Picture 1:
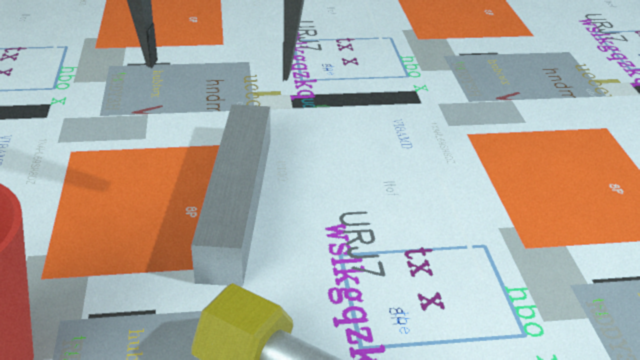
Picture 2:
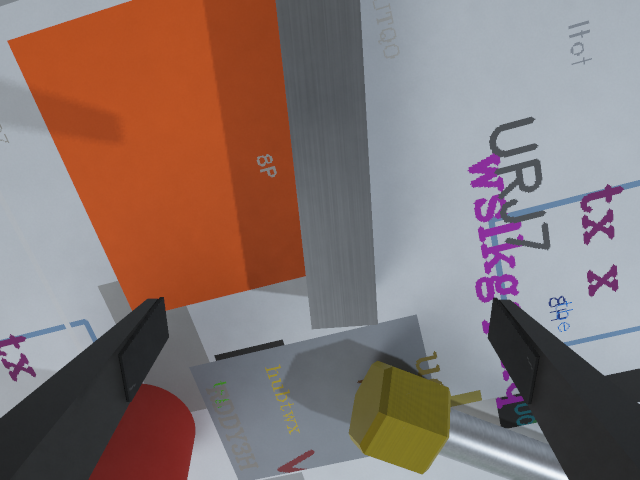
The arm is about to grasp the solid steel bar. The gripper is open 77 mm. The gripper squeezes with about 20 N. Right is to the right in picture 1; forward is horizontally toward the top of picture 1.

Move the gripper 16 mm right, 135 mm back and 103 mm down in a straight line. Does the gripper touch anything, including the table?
Yes.
